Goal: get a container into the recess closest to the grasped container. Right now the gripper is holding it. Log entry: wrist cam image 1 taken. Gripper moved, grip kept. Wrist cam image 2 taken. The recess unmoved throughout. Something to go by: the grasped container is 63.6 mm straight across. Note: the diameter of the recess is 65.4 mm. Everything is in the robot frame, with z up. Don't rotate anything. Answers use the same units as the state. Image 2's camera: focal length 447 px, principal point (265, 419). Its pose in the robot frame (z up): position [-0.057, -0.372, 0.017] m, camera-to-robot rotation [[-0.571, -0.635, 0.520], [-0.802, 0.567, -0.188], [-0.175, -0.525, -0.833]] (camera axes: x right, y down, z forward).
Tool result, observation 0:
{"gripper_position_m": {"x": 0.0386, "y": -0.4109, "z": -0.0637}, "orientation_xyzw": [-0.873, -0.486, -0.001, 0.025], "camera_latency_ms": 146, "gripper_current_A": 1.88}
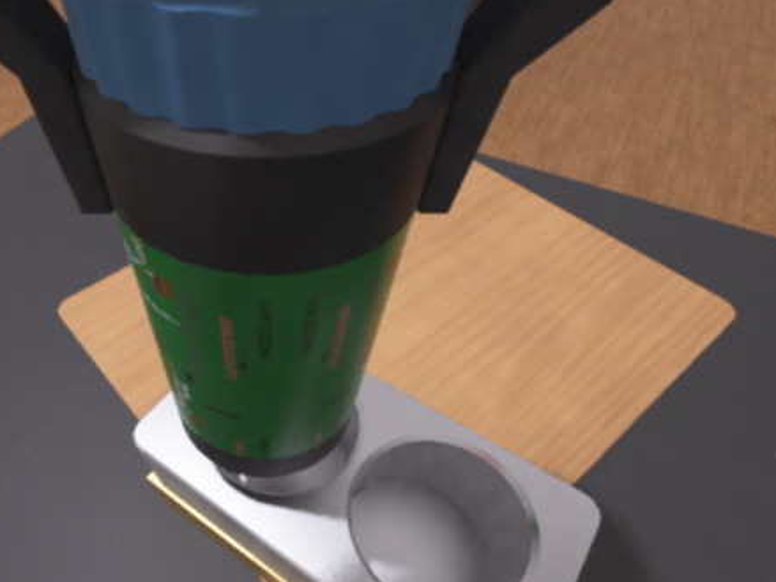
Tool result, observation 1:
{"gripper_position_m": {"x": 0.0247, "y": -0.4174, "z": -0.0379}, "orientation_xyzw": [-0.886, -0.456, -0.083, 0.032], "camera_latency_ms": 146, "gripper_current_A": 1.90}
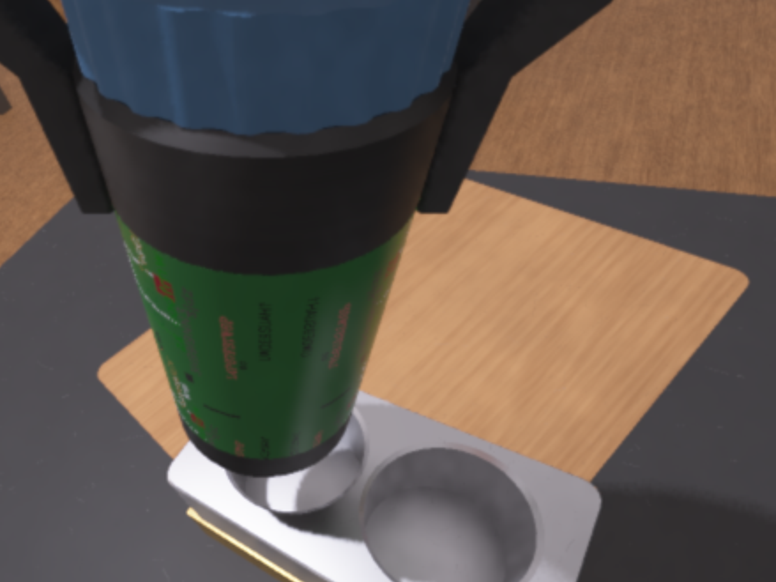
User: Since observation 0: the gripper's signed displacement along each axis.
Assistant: {"x": -0.0139, "y": -0.0065, "z": 0.0258}
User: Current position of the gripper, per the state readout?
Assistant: {"x": 0.0247, "y": -0.4174, "z": -0.0379}
